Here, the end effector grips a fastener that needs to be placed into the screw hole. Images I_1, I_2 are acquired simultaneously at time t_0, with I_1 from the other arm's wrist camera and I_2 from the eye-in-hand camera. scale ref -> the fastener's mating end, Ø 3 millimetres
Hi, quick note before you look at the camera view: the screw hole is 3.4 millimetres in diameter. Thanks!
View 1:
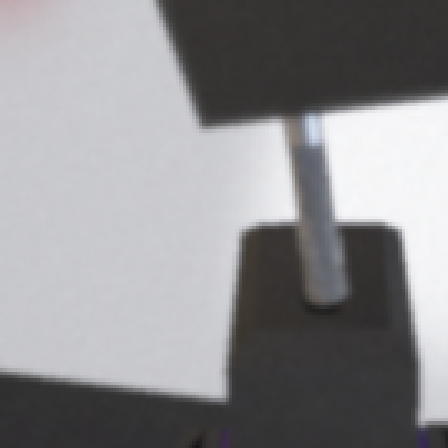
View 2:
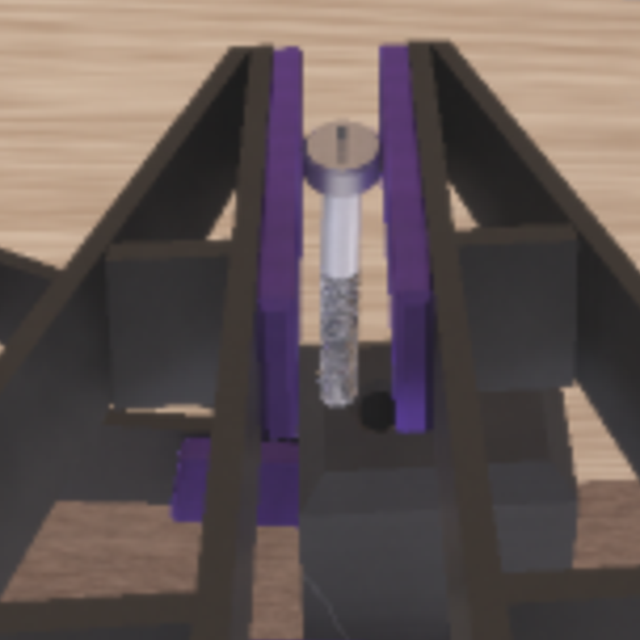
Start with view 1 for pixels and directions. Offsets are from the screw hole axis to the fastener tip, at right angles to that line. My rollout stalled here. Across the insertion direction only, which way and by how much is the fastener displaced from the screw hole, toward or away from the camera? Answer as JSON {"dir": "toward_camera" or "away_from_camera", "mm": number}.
{"dir": "toward_camera", "mm": 3}
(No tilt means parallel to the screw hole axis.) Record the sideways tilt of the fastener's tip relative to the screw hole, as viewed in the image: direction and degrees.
Right, 7°
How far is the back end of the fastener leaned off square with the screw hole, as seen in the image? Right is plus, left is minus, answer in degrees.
-7°
